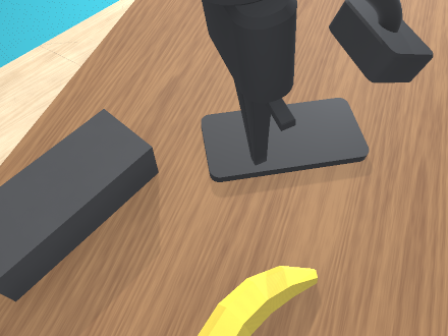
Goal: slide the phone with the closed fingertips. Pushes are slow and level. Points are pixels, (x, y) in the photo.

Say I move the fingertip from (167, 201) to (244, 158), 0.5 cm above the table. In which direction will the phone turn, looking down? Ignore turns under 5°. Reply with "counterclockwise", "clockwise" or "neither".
neither
